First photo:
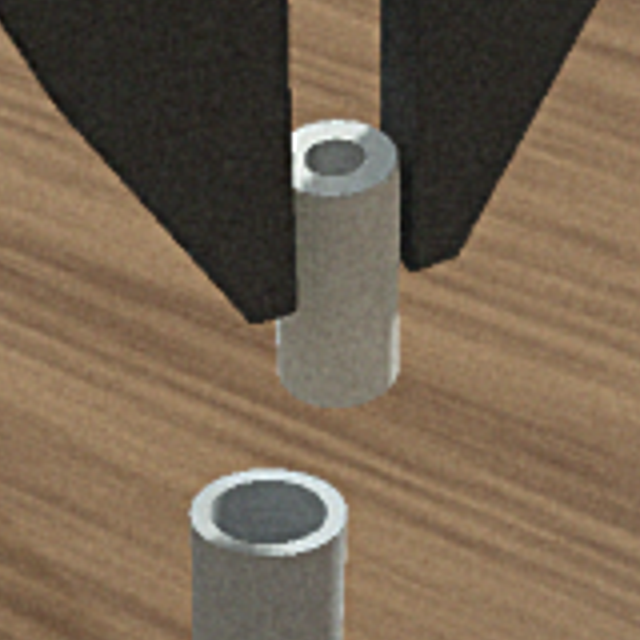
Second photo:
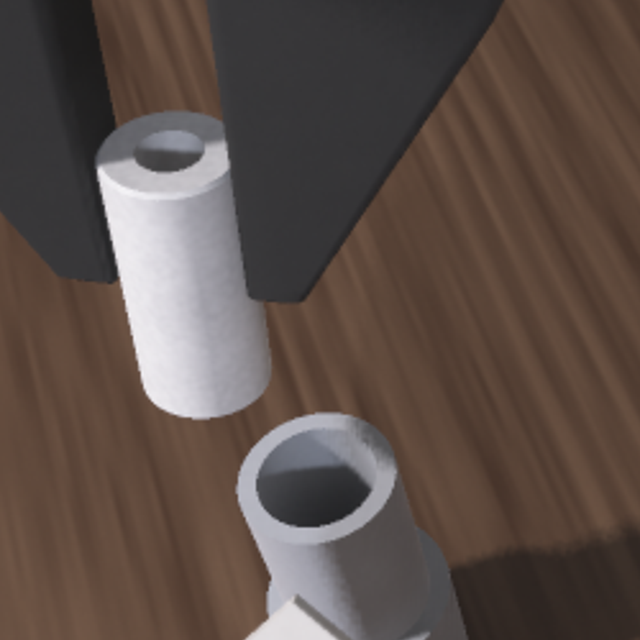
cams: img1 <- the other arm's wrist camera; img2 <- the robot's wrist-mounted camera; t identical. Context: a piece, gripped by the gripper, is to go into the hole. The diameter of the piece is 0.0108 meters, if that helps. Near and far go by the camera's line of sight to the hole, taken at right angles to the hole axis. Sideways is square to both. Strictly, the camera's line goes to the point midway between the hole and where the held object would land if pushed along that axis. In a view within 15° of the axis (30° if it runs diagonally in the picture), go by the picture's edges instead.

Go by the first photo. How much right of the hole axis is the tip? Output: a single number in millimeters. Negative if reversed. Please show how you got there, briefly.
Tip at (338, 368), hole at (268, 511)
Gap along the axis ≈ 13.6 mm
Pushed straight in, it lands at (333, 498)
Its miss has a component of 65.0 px right
Scale that way ≈ 10.65 px/mm
Offset = 65.0 / 10.65 = 6.1 mm
Answer: 6.1
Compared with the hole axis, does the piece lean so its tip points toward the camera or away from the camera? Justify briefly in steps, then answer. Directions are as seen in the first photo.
If it were straight, the piece would be seen about 61° from end-on
It's seen about 50° from end-on
Its rear end leans 61 - 50 = 11° toward the camera, so its tip points away from the camera
Answer: Away
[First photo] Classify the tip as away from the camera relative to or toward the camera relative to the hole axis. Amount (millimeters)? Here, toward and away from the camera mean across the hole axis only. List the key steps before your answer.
The first photo: tip at (338, 368), hole at (268, 511)
The second photo: tip at (207, 373), hole at (316, 476)
Let g be the gap along the axis, d the offset away from the first photo's camera, and s the offset to the right in the first photo
s ≈ 6.1 mm
In the first photo it looks 12.7 mm out along the axis: 0.84 g + 0.54 d - 0.01 s = 12.7
In the second photo it looks 11.3 mm out along the axis: 0.63 g - 0.46 d + 0.63 s = 11.3
Solving: g = 13.6 mm, d = 2.4 mm
Answer: Away, 2.4 mm
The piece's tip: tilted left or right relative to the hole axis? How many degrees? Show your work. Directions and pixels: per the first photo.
Tip at (338, 368)
20 mm back along its center line: (334, 178)
If it were straight, that would be at (344, 155)
The difference has a component of 9.9 px left
At about 11.91 px/mm, that's 9.9 / 11.91 = 0.8 mm
Its rear end leans asin(0.8 / 20) = 2° that way, so its tip points right
Answer: Right, 2 degrees
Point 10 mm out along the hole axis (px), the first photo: (269, 417)
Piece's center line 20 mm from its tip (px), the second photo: (173, 174)
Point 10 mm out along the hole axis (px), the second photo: (290, 407)
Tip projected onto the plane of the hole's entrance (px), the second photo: (248, 469)
